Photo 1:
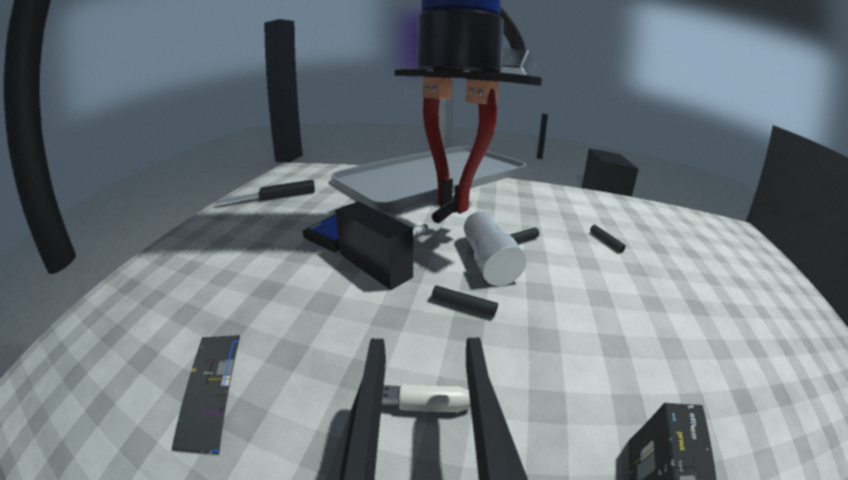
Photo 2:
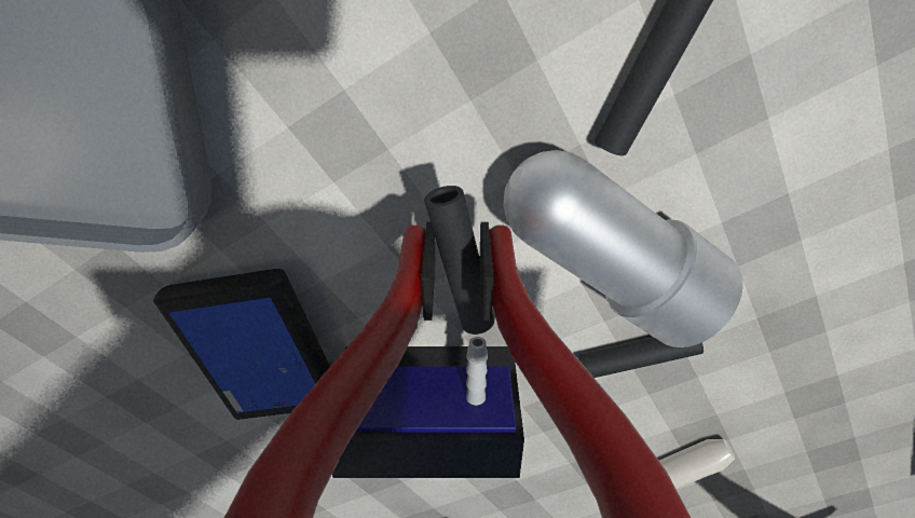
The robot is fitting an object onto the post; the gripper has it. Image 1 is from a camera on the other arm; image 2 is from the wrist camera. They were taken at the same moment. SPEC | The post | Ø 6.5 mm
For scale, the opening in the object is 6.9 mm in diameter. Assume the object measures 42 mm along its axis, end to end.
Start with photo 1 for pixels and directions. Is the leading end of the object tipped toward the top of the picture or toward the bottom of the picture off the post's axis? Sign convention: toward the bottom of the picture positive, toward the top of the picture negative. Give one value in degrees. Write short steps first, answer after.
Leading end at x=436, y=217
20 mm back along its center line: x=448, y=208
If it were straight, that would be at x=453, y=210
The difference has a component of 3.3 px toward the top of the picture
At about 1.24 px/mm, that's 3.3 / 1.24 = 2.7 mm
Its rear end leans asin(2.7 / 20) = 8° that way, so its leading end points toward the bottom of the picture
Answer: +8
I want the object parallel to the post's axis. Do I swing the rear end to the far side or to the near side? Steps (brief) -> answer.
Leading end at x=436, y=217
20 mm back along its center line: x=448, y=208
If it were straight, that would be at x=453, y=210
The difference has a component of 3.0 px to the far side
At about 0.88 px/mm, that's 3.0 / 0.88 = 3.4 mm
Its rear end leans asin(3.4 / 20) = 10° that way, so its leading end points to the near side
Answer: Near side
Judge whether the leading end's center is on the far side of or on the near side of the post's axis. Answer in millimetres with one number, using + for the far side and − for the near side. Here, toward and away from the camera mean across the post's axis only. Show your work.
Photo 1: leading end at x=436, y=217, post at x=426, y=226
Photo 2: leading end at x=478, y=322, post at x=477, y=342
Let g be the gap along the axis, d the offset away from photo 1's camera, and s the offset downward in photo 1
s ≈ -3.0 mm
In photo 1 it looks 10.0 mm out along the axis: 0.77 g - 0.64 d - 0.01 s = 10.0
In photo 2 it looks 5.4 mm out along the axis: 0.71 g + 0.39 d + 0.59 s = 5.4
Solving: g = 11.2 mm, d = -2.1 mm
Answer: -2.1
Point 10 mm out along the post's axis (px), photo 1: x=435, y=222
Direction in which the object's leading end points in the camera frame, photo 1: [-0.53, 0.42, -0.74]
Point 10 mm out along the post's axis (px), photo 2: x=478, y=317
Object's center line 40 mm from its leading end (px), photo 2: x=445, y=201
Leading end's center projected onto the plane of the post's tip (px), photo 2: x=477, y=351
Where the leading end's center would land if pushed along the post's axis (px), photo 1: x=426, y=222
